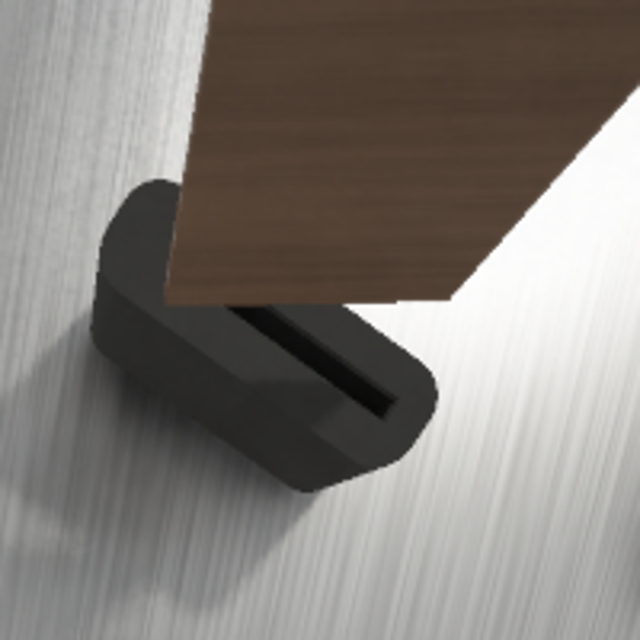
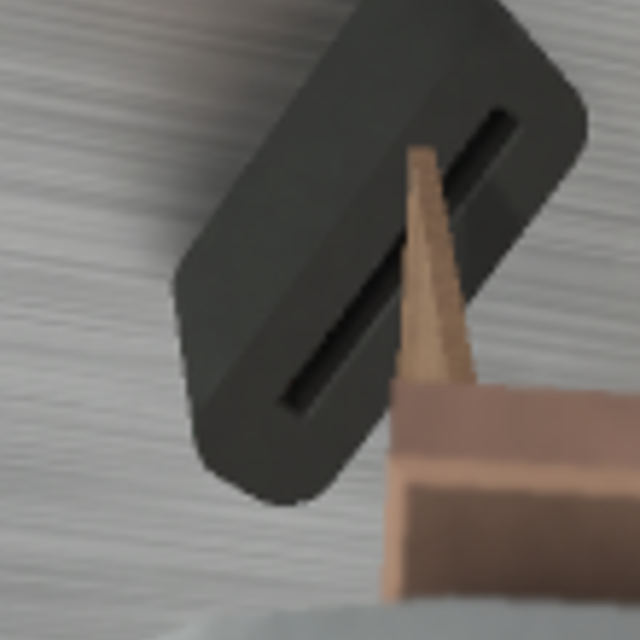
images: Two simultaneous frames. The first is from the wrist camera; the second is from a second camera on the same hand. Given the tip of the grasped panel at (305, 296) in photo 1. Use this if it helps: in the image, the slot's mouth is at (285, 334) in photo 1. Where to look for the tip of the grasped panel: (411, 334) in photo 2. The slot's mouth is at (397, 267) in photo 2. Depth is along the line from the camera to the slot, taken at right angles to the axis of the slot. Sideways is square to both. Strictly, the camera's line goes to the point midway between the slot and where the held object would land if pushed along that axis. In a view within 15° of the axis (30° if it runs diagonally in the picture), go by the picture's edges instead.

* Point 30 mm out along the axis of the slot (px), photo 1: (339, 274)
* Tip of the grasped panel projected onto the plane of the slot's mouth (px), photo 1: (279, 326)
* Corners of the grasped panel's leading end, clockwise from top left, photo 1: (164, 290), (448, 286), (447, 303), (163, 306)
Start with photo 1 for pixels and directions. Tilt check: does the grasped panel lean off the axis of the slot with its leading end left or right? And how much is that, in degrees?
Right, 2 degrees
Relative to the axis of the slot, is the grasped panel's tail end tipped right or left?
Left
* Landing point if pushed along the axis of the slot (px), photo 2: (386, 275)
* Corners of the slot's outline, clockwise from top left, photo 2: (497, 107), (521, 124), (304, 417), (280, 402)
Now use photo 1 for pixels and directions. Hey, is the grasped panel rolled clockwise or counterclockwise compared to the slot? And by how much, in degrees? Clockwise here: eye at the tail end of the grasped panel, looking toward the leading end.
Counterclockwise, 34 degrees
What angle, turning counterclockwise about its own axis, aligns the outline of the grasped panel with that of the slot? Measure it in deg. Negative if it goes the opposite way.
-34
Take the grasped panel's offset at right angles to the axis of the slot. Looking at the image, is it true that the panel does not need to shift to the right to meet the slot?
No
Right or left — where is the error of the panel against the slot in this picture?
Left
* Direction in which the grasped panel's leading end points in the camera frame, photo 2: [-0.07, -0.53, 0.84]
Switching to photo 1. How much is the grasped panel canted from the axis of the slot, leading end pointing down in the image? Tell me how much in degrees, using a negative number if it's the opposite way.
6
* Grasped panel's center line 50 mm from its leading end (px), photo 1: (424, 65)
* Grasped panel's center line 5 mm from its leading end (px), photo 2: (414, 357)
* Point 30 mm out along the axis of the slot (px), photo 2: (449, 386)
